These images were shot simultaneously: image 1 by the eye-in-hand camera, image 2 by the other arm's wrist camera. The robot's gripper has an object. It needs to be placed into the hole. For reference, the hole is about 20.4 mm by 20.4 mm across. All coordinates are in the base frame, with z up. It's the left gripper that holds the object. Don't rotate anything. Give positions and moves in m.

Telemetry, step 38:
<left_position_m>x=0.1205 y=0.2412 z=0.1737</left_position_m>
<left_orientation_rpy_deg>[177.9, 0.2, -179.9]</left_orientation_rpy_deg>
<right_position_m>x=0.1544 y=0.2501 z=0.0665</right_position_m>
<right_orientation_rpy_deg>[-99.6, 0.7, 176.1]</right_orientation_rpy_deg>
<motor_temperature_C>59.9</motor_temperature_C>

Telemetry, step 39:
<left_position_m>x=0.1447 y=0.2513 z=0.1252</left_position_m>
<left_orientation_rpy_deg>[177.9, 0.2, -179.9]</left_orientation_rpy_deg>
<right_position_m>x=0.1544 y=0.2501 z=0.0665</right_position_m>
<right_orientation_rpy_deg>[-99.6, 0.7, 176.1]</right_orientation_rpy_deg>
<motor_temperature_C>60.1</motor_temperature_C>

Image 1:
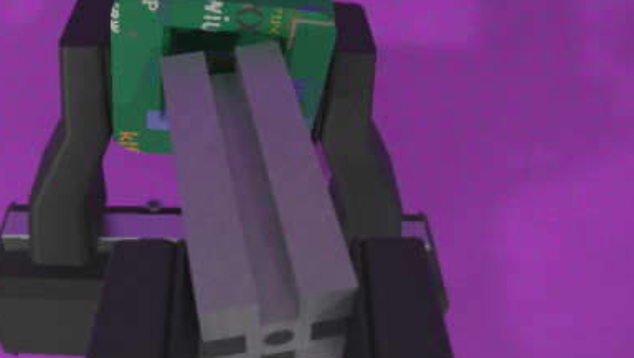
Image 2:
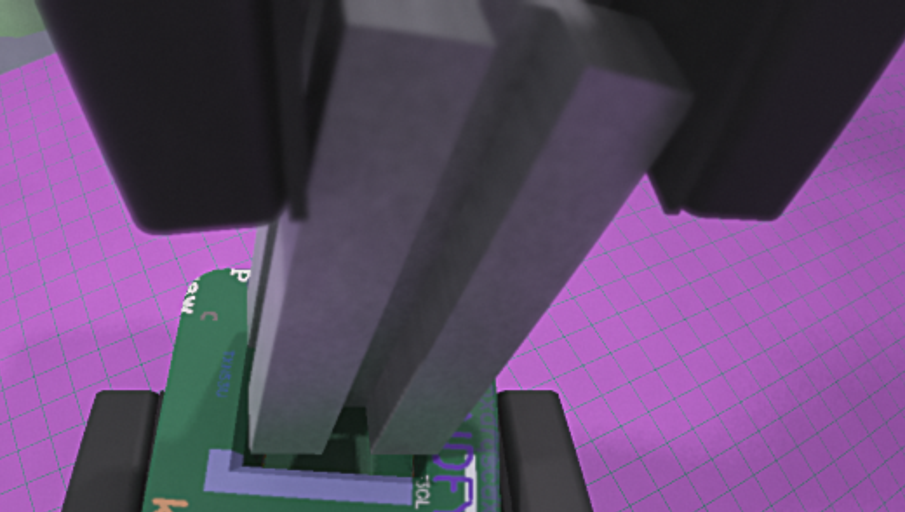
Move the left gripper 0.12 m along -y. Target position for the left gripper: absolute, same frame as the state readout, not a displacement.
x=0.1447 y=0.1313 z=0.1252
